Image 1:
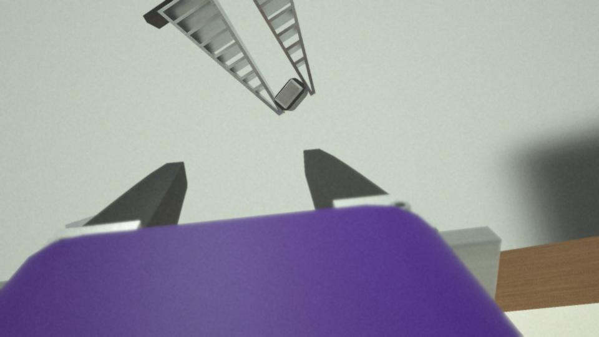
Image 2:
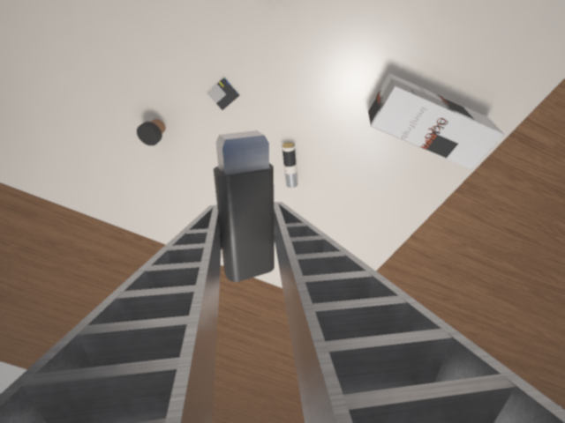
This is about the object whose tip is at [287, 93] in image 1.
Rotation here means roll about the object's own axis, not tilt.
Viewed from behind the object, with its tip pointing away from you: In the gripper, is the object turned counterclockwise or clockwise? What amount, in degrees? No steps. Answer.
17.7° clockwise

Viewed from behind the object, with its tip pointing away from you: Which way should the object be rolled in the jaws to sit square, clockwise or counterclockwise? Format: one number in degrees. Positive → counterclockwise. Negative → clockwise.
17.7
